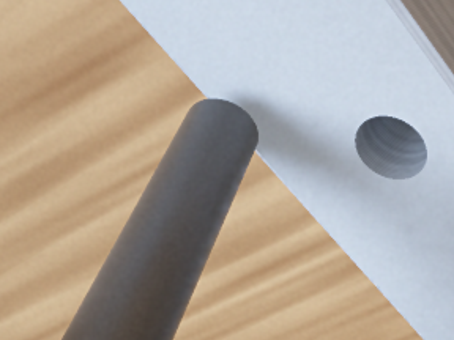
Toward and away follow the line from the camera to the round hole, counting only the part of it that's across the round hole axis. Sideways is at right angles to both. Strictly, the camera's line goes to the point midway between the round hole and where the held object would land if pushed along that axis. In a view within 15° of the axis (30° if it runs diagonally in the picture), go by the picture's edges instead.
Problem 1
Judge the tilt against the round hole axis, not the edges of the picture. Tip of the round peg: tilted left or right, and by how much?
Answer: Left by 5°
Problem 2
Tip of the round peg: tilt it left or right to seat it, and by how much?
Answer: Right by 5°
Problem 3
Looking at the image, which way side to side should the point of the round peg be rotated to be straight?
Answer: Right
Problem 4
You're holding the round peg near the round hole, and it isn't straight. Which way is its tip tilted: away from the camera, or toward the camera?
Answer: away
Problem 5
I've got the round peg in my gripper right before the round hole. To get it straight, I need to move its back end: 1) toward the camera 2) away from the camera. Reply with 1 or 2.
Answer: 2
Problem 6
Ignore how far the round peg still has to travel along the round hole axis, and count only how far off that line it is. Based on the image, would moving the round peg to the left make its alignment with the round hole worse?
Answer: Yes
